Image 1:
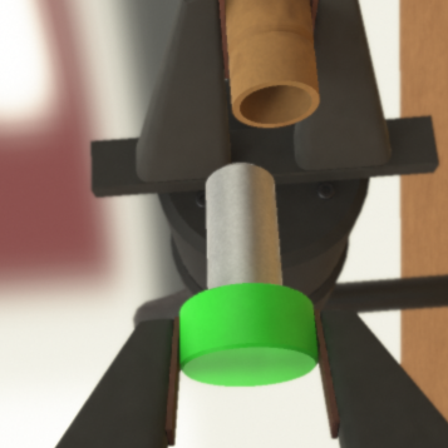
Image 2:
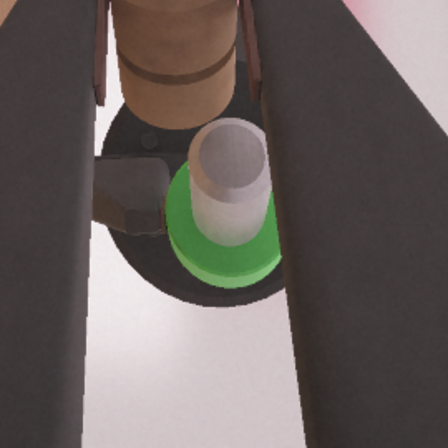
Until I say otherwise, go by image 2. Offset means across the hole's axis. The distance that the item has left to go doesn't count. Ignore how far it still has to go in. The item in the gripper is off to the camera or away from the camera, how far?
To the camera, 4 mm.
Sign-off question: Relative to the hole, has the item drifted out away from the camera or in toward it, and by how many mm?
In toward the camera, 4 mm
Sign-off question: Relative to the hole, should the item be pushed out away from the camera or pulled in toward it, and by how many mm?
Out away from the camera, 4 mm
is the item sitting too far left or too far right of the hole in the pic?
too far right
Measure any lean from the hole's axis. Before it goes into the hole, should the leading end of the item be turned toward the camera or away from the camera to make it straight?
away
